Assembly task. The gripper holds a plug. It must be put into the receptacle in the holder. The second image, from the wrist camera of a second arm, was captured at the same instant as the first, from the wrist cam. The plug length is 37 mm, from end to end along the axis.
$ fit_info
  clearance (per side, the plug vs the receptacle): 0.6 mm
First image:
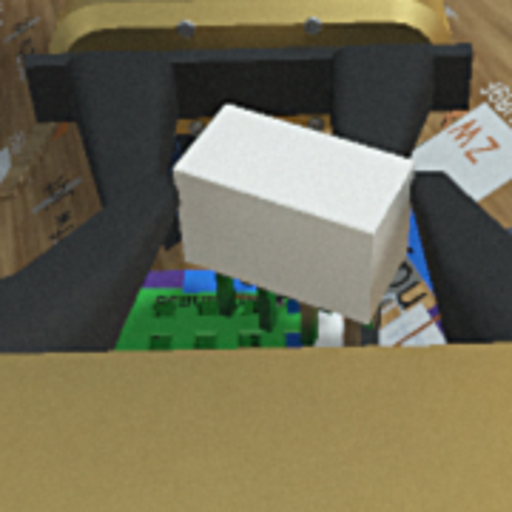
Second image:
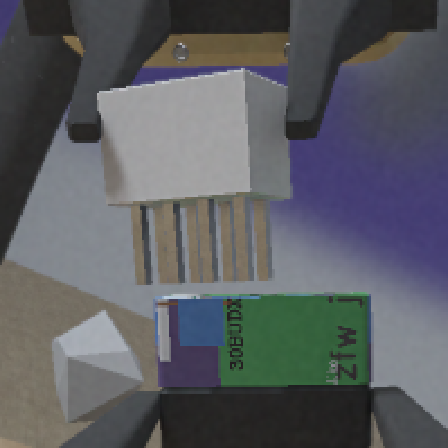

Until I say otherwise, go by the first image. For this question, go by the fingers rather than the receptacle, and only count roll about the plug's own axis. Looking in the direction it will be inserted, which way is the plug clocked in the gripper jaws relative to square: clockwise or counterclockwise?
Clockwise

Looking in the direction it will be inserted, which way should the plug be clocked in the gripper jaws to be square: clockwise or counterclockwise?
Counterclockwise

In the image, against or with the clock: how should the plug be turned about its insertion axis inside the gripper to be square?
against the clock

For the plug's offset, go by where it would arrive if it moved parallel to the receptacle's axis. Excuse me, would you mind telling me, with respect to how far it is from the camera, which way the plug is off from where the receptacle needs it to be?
Too near the camera

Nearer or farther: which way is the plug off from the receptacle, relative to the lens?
Nearer

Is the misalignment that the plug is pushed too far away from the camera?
No

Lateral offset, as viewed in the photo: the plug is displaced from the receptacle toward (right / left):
Right

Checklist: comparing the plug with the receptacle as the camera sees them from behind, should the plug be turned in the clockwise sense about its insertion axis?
No

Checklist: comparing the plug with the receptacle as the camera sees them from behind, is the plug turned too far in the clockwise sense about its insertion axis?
Yes

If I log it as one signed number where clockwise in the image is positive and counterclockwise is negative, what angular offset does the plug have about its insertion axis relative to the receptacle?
25°
